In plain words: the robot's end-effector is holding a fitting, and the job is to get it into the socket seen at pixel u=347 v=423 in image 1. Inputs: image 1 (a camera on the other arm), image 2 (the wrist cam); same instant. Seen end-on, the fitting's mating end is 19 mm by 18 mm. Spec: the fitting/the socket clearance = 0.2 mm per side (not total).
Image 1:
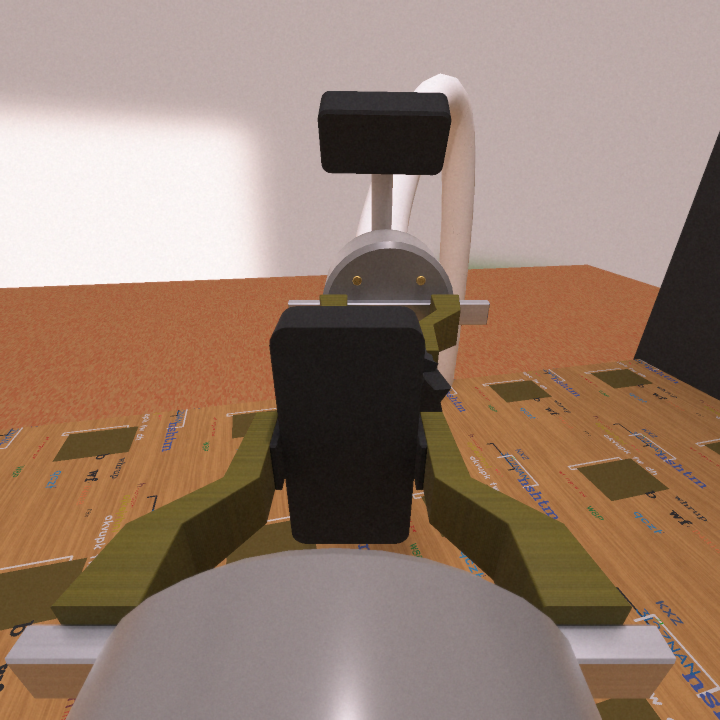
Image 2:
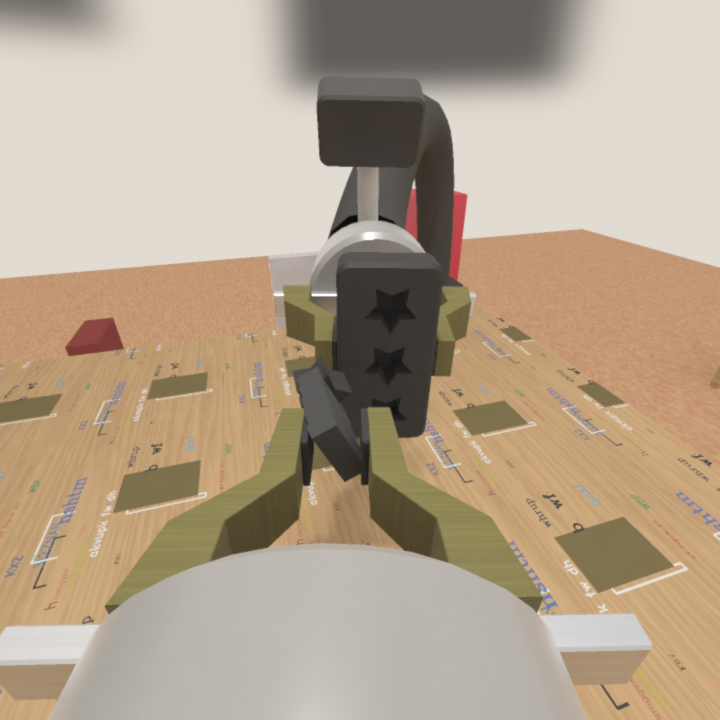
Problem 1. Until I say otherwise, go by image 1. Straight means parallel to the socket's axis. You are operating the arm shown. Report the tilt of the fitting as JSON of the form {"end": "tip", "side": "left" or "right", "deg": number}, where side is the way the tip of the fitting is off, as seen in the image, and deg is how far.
{"end": "tip", "side": "right", "deg": 12}
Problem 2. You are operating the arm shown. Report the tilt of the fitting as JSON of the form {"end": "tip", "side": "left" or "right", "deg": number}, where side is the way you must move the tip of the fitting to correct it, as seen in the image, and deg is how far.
{"end": "tip", "side": "left", "deg": 12}
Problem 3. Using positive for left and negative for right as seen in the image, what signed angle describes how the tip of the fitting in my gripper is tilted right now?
-12°
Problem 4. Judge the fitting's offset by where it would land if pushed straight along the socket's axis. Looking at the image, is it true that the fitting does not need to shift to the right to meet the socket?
Yes
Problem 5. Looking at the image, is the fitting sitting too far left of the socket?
No
